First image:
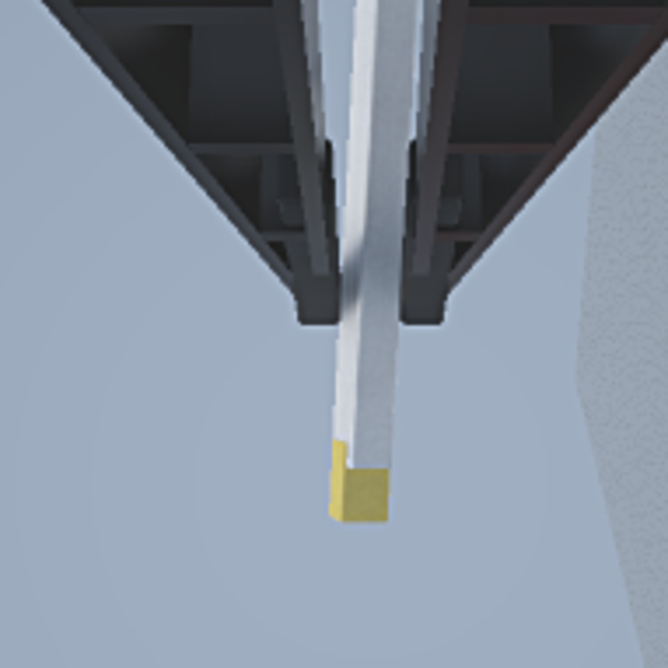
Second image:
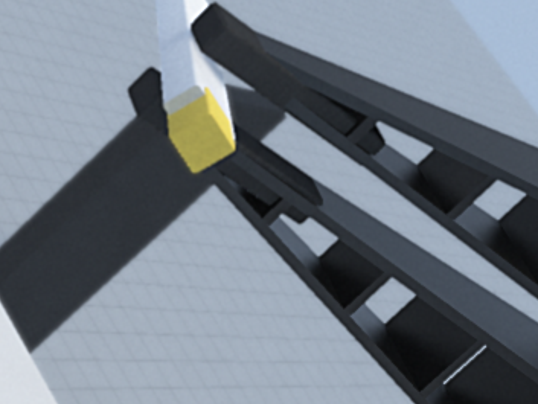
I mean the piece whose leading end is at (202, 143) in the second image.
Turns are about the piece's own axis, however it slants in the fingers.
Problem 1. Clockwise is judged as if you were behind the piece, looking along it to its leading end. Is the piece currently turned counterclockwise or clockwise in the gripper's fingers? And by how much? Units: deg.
Counterclockwise, 15.8°
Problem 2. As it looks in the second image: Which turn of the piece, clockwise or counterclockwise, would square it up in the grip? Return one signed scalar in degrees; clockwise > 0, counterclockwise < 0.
-15.8
